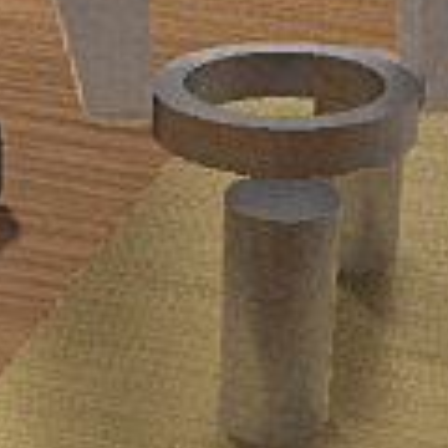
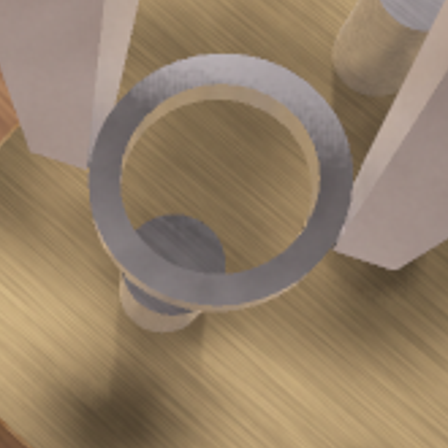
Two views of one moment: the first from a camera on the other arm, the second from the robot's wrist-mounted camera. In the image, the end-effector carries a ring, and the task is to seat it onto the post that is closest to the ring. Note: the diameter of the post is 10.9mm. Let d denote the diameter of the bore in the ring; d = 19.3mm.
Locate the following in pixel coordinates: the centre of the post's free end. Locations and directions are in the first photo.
(282, 196)

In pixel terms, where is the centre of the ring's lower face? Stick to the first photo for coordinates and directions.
(284, 130)

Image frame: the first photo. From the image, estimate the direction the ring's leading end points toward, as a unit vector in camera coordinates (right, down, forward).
[0.07, 0.86, 0.50]

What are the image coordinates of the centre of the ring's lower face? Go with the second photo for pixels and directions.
(214, 190)

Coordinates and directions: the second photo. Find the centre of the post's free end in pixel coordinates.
(173, 264)

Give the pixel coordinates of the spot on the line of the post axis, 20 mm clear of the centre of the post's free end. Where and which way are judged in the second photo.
(186, 233)

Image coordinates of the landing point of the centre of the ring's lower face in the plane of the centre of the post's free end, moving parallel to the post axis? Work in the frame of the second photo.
(211, 196)

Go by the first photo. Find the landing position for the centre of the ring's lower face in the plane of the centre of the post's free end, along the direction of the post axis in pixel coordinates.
(283, 162)

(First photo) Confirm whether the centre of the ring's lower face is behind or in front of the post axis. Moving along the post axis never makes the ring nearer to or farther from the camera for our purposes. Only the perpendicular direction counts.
behind

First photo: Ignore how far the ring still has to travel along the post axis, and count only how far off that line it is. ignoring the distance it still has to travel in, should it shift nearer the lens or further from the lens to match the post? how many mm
nearer the lens, 8.3 mm

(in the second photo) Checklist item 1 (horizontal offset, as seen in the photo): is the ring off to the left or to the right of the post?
Right

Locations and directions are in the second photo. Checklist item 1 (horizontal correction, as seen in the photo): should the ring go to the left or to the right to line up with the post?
Left
